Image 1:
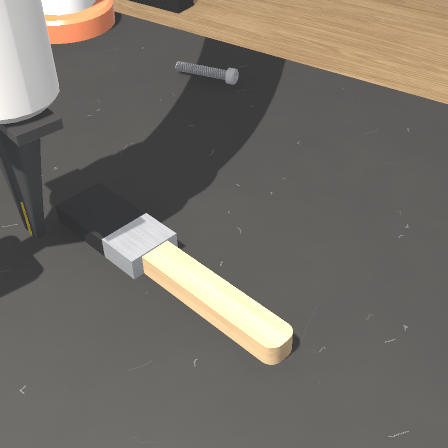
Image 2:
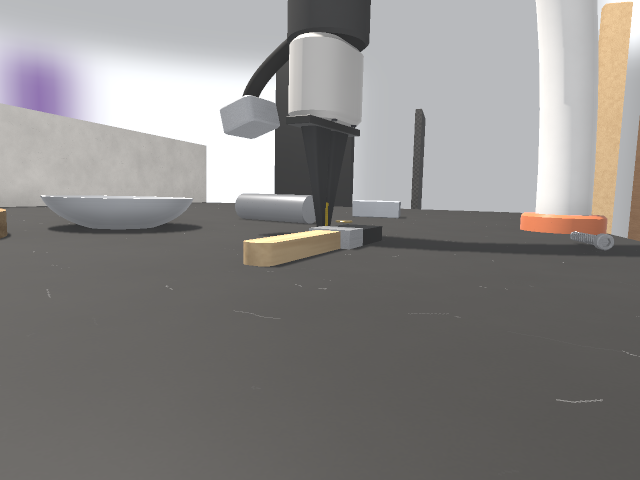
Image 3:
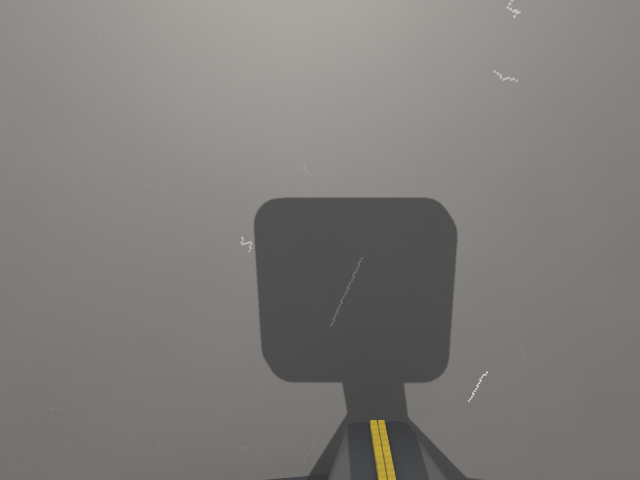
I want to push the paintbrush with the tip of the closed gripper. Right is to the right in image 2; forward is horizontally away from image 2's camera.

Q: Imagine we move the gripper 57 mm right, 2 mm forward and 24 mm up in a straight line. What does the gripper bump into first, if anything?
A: Nothing
